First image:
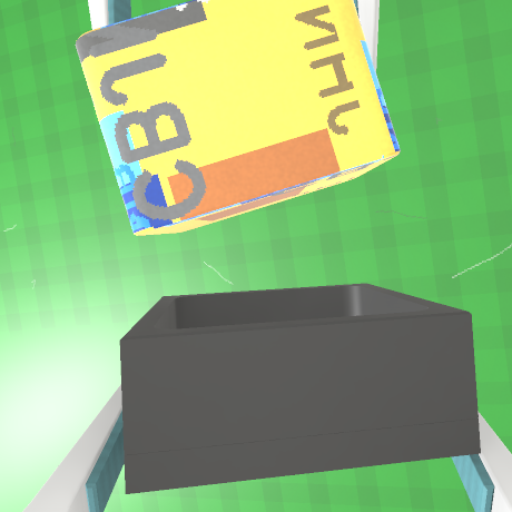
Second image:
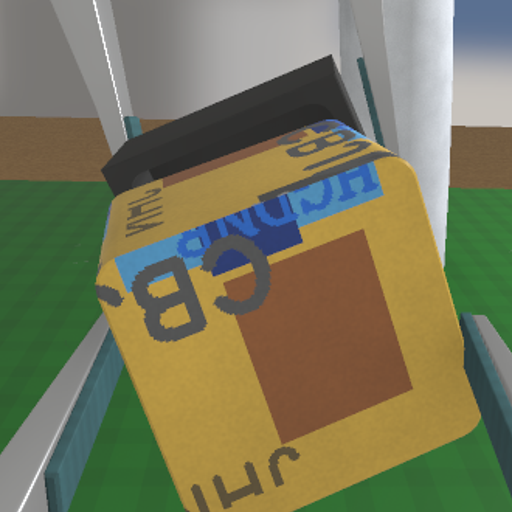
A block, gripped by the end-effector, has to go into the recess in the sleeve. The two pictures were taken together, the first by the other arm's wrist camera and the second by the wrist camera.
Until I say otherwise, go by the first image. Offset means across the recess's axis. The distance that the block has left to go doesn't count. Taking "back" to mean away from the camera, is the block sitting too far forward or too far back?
too far forward
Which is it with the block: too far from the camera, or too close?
Too close to the camera, 2.5 mm.
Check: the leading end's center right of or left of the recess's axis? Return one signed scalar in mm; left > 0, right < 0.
+1.5
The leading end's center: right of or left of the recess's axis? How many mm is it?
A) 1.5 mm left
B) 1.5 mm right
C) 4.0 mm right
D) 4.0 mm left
A
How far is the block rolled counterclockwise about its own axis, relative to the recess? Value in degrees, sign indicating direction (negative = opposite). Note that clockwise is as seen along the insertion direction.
-6.1
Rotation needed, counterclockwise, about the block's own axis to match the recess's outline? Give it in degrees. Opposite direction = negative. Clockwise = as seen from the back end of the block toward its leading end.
+6.1
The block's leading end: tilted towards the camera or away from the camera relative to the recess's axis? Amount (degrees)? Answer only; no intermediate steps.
1.7° away
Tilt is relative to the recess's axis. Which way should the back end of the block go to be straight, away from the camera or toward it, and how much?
Away from the camera, 1.7 degrees.
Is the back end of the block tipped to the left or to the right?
left
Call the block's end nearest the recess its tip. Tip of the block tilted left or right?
Right
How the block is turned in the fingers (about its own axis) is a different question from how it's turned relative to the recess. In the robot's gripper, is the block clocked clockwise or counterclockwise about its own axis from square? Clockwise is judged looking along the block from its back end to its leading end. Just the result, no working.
Counterclockwise
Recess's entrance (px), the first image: [280, 302]
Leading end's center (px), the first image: [268, 200]
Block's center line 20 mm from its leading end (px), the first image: [241, 114]
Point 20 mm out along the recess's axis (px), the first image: [276, 212]
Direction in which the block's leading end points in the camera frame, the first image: [0.30, 0.95, -0.01]
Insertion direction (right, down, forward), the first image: [0.05, 1.00, -0.04]
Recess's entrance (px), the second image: [267, 233]
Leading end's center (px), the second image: [264, 268]
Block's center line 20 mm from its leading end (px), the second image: [283, 310]
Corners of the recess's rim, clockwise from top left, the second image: [124, 179], [324, 97], [406, 286], [215, 355]
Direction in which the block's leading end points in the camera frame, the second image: [-0.19, -0.16, 0.97]
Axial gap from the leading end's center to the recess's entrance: 22.5 mm
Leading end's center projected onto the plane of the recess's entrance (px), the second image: [270, 222]
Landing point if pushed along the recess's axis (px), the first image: [273, 304]
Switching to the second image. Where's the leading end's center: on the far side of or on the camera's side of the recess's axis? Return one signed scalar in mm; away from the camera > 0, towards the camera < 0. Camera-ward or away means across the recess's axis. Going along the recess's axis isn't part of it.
-2.9
